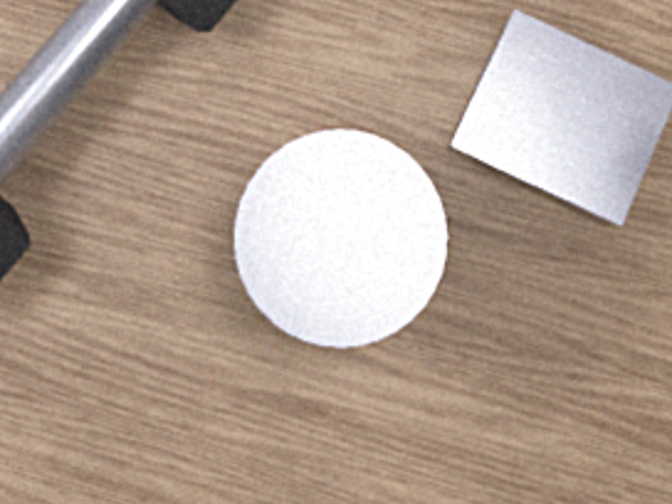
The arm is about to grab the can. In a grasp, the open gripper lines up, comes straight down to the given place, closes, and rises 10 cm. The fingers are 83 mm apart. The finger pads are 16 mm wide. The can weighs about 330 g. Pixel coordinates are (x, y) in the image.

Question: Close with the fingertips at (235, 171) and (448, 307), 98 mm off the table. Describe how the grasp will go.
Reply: It's held firmly, and lifts cleanly.
